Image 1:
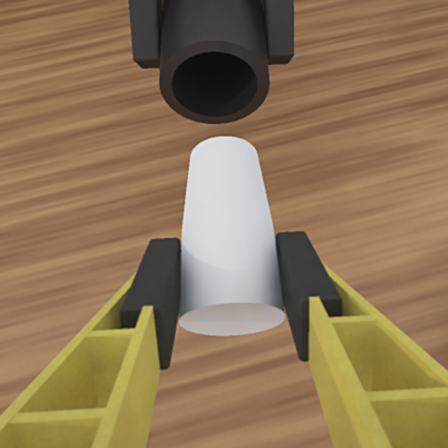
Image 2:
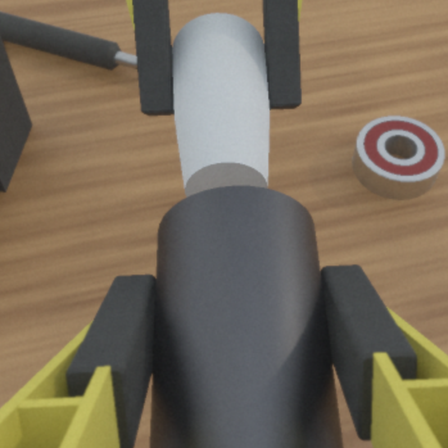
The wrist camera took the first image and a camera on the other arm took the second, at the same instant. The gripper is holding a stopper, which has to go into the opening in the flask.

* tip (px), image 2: [226, 190]
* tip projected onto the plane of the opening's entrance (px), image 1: [222, 107]
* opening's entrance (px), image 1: [214, 86]
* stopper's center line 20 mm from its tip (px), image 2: [222, 125]
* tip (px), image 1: [224, 158]
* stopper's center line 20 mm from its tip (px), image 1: [227, 222]
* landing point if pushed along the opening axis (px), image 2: [229, 259]
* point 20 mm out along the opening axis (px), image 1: [216, 144]

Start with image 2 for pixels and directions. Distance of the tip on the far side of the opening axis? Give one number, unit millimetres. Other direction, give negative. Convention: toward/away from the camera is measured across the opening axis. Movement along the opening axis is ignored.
8.1

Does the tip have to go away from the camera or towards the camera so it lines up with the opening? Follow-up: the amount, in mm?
8.1 mm towards
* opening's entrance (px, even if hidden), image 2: [236, 236]
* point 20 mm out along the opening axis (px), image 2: [233, 159]

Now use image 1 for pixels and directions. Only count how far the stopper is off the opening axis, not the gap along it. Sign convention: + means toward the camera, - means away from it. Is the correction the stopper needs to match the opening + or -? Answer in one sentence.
The correction is +.
